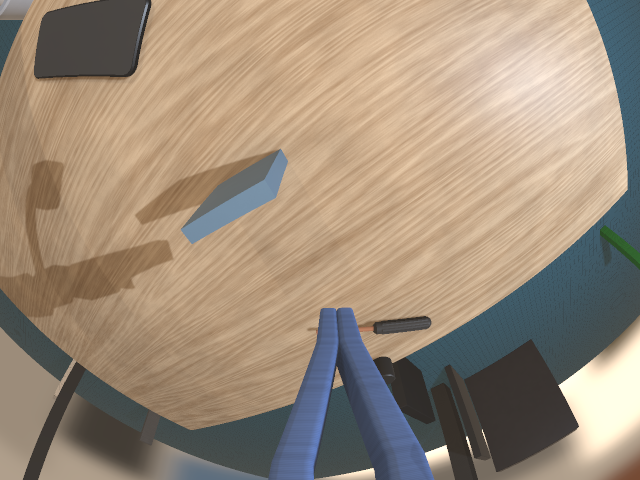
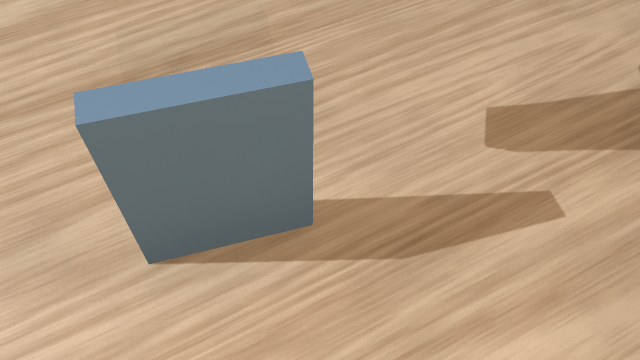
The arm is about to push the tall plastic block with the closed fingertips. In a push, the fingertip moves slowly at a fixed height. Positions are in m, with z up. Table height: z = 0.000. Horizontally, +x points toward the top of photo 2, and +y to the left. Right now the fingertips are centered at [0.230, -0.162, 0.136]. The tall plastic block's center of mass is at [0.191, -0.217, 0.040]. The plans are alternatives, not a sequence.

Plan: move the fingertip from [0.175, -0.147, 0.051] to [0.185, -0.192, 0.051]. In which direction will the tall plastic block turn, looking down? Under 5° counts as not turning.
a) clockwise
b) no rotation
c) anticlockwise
b

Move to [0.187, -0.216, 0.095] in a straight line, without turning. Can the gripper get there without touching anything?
Yes

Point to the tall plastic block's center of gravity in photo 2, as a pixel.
[215, 171]

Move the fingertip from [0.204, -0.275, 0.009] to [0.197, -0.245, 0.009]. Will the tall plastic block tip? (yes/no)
no

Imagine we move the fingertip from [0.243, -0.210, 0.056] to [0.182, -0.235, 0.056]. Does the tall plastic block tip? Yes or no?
Yes

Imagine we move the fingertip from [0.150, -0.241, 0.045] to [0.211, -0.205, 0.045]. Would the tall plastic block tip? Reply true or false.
true

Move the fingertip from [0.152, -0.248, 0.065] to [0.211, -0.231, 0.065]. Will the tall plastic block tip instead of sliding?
Yes

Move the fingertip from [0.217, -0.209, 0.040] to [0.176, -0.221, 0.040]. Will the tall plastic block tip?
Yes.
